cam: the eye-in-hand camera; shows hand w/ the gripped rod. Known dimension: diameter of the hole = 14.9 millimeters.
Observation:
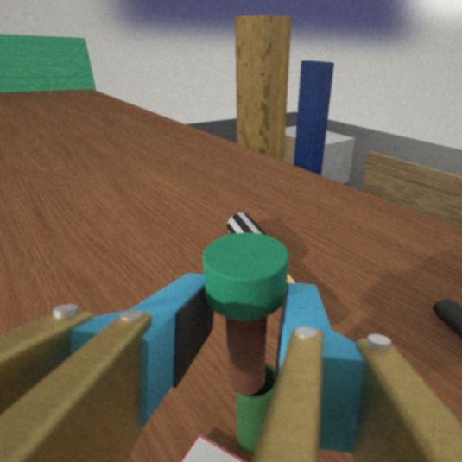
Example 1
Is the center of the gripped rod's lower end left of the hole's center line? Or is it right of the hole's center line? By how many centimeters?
Left, 0.42 cm
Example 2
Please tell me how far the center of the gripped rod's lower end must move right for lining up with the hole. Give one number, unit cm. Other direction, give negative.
0.42
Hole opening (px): (257, 379)
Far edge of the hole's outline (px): (256, 363)
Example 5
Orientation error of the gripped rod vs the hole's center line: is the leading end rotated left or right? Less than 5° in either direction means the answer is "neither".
neither
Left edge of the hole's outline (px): (238, 379)
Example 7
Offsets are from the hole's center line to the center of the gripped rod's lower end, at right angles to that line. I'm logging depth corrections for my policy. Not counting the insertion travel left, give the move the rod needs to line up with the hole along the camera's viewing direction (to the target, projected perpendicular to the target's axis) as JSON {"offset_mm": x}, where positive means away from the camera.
{"offset_mm": 0.7}
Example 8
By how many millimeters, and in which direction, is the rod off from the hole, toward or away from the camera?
0.7 mm toward the camera
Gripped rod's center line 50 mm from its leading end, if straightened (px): (246, 278)
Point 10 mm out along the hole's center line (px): (257, 362)
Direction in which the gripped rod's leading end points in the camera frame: [-0.04, 0.86, 0.50]
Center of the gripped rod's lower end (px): (246, 378)
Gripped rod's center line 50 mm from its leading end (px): (246, 279)
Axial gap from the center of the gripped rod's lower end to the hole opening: 0.16 cm
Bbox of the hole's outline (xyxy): [238, 363, 275, 395]
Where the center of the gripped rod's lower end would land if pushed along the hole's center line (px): (246, 380)
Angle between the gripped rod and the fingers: 68°
